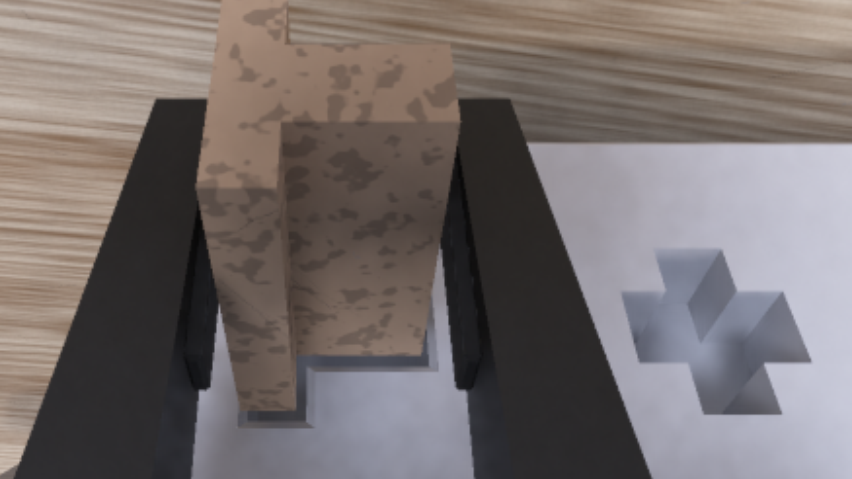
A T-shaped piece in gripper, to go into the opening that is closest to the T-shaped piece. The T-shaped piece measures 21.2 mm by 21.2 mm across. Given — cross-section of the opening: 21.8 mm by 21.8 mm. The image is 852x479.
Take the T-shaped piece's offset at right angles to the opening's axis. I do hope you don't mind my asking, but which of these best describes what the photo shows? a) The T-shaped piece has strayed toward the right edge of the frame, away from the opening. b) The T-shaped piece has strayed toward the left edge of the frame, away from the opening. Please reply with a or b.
b
